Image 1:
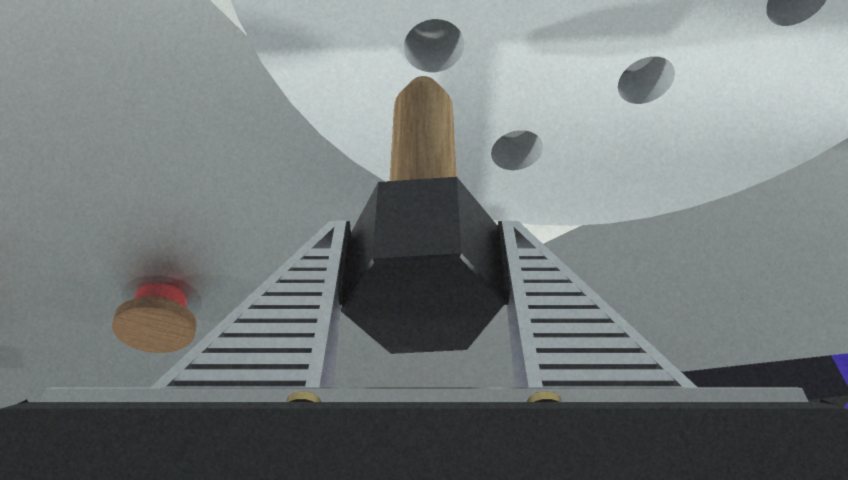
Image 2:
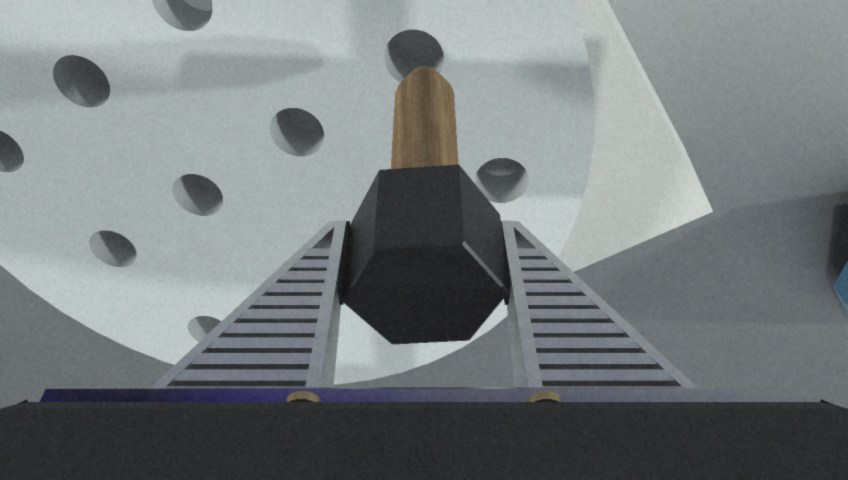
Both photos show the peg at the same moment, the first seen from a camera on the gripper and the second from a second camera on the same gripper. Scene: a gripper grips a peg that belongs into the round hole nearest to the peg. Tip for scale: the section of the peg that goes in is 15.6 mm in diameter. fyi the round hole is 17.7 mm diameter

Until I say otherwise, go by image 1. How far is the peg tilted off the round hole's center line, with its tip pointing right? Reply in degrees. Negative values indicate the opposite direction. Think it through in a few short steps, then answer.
Tip at [423, 89]
50 mm back along its center line: [423, 207]
If it were straight, that would be at [439, 221]
The difference has a component of 13.7 px left
At about 4.46 px/mm, that's 13.7 / 4.46 = 3.1 mm
Its rear end leans asin(3.1 / 50) = 4° that way, so its tip points right
Answer: 4
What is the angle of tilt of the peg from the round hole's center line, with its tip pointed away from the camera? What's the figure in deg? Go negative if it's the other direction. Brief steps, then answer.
If it were straight, the peg would be seen about 36° from end-on
It's seen about 31° from end-on
Its rear end leans 36 - 31 = 5° towards the camera, so its tip points away from the camera
Answer: 5
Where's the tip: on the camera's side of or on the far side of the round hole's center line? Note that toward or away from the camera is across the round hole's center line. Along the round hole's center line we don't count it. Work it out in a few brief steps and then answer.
Image 1: tip at [423, 89], round hole at [434, 46]
Image 2: tip at [424, 80], round hole at [414, 58]
Let g be the gap along the axis, d the offset away from image 1's camera, and s the offset to the right in image 1
s ≈ -4.6 mm
In image 1 it looks 10.9 mm out along the axis: 0.54 g + 0.84 d + 0.02 s = 10.9
In image 2 it looks 4.9 mm out along the axis: 0.4 g - 0.87 d + 0.29 s = 4.9
Solving: g = 18.4 mm, d = 1.3 mm
Answer: Far side
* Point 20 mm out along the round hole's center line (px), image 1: [440, 87]
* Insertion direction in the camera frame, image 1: [-0.07, -0.74, 0.67]
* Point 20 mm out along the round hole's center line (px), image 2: [407, 88]
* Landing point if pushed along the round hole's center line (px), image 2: [429, 53]
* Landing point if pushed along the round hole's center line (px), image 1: [418, 52]
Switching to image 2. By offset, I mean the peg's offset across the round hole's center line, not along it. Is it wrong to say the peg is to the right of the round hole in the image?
No
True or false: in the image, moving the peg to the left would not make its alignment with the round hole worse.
True
